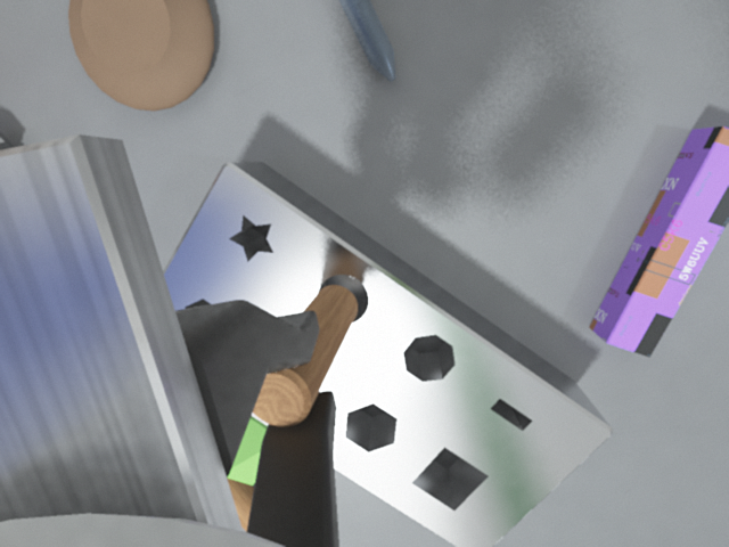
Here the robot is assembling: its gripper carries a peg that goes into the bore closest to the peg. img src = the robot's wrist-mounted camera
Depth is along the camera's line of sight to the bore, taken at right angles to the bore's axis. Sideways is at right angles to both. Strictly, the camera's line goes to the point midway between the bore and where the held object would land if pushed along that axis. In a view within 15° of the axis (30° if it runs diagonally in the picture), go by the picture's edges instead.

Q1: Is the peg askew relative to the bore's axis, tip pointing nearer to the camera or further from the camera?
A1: Nearer
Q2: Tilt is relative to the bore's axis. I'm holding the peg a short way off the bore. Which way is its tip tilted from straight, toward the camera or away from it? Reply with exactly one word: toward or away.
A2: toward
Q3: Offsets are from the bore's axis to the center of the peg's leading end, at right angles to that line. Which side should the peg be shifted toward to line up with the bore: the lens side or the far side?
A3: the lens side
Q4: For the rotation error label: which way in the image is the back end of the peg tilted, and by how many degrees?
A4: Left, 4°
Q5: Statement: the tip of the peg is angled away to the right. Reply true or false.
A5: true
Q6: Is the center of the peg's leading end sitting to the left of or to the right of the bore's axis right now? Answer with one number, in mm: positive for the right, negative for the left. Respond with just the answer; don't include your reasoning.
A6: -1.6
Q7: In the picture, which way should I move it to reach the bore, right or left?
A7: right
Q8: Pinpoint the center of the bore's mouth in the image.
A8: [342, 300]
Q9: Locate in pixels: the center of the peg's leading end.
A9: [336, 304]
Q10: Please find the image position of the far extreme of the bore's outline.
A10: [333, 322]
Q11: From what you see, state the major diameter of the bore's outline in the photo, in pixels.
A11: 53 px
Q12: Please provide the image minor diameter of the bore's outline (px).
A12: 49 px
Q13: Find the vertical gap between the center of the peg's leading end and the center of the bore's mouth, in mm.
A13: 5.2 mm
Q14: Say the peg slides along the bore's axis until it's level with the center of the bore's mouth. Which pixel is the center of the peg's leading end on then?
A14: [338, 300]
